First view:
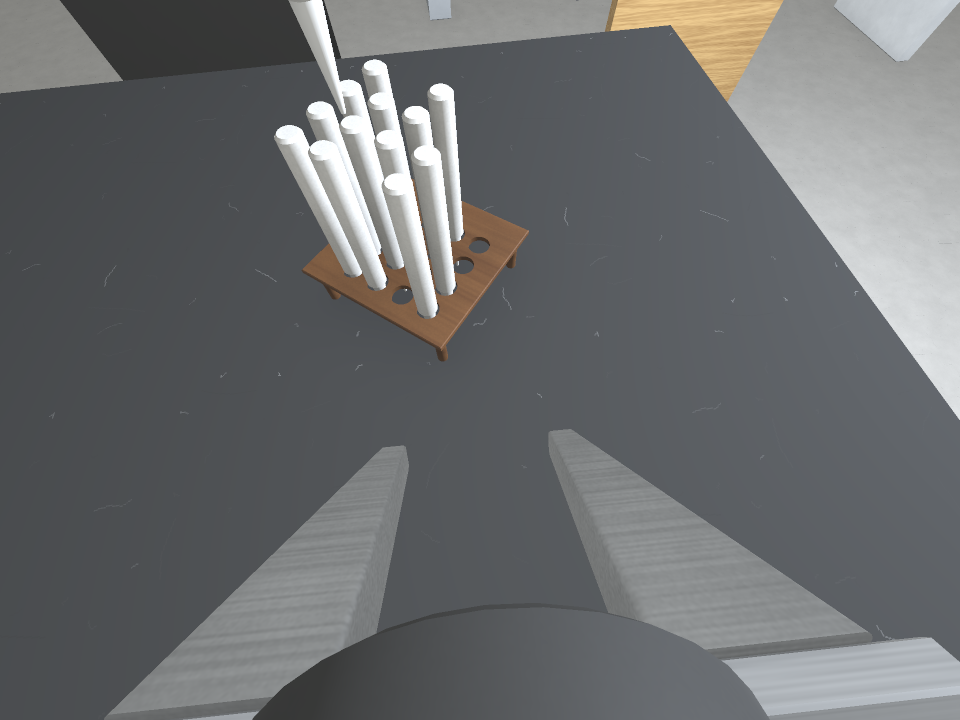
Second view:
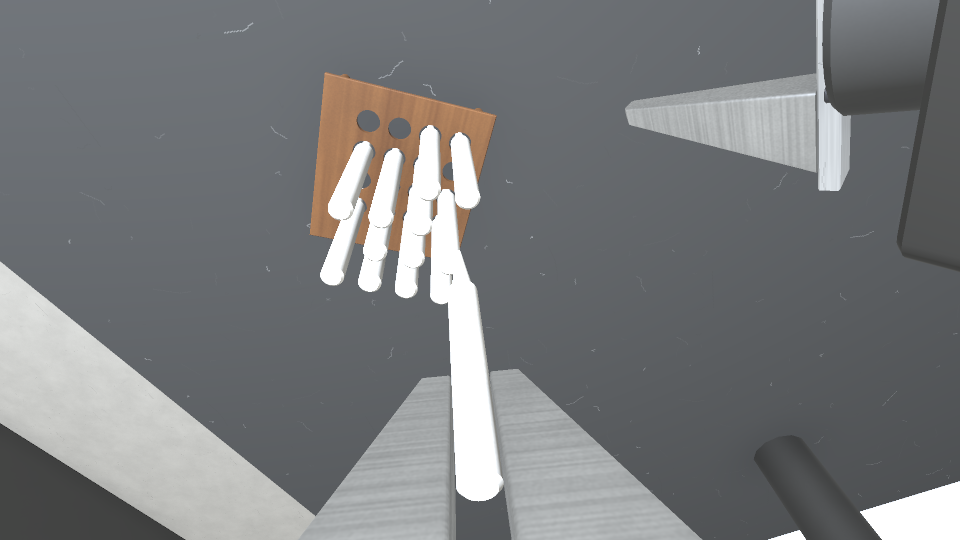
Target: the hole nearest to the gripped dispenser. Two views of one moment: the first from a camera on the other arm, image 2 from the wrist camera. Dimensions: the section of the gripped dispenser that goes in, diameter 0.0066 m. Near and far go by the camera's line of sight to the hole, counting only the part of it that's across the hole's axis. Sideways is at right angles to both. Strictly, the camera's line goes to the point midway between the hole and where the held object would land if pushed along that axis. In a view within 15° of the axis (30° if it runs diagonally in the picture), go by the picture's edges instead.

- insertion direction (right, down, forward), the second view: [-0.07, -0.53, 0.85]
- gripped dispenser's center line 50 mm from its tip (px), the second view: (467, 351)
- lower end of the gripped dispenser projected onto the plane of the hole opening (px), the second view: (452, 170)
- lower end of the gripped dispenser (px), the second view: (458, 252)
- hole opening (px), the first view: (402, 294)
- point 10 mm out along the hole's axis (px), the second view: (453, 179)
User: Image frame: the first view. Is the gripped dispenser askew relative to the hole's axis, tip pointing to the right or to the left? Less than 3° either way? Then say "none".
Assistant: none
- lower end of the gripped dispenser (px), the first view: (343, 112)
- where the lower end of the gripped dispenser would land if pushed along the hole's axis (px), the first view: (403, 294)
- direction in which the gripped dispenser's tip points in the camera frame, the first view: [0.02, 0.43, 0.90]
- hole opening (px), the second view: (453, 172)
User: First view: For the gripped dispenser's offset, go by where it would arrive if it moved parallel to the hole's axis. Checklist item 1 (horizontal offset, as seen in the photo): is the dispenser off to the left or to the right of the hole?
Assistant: Right
